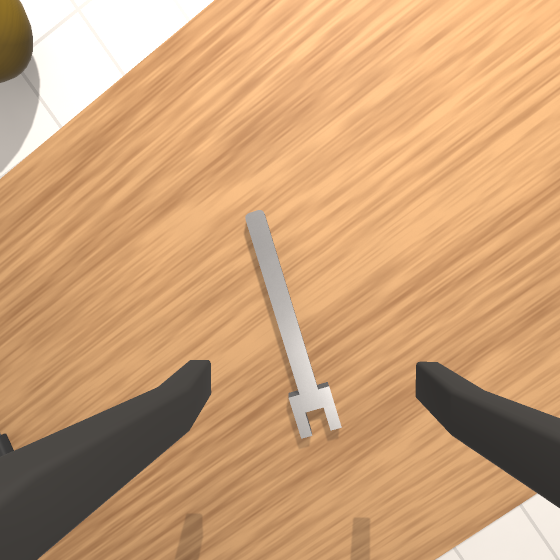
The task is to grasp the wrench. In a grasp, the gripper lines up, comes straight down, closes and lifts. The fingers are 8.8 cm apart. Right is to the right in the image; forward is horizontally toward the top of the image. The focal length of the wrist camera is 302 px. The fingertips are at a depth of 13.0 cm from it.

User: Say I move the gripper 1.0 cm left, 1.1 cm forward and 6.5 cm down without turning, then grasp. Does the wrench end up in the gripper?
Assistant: No.

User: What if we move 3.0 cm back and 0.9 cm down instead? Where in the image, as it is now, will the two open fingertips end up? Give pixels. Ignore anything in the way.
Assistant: (217, 431) and (405, 434)

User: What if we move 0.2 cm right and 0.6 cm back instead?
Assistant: (214, 390) and (419, 393)

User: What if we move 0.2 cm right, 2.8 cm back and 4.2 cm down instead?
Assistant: (233, 396) and (387, 398)

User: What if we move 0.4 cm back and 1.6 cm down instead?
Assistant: (219, 373) and (401, 375)
